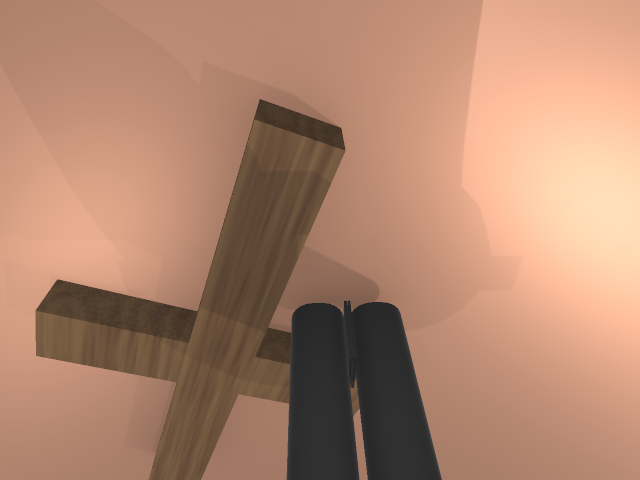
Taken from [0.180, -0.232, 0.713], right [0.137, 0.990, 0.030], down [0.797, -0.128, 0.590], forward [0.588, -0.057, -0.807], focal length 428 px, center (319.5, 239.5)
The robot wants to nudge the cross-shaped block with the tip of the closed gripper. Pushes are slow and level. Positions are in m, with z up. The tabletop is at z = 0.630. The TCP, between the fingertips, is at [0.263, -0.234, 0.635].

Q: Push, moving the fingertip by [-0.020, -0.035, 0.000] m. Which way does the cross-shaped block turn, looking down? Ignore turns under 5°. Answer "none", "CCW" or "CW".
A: CCW
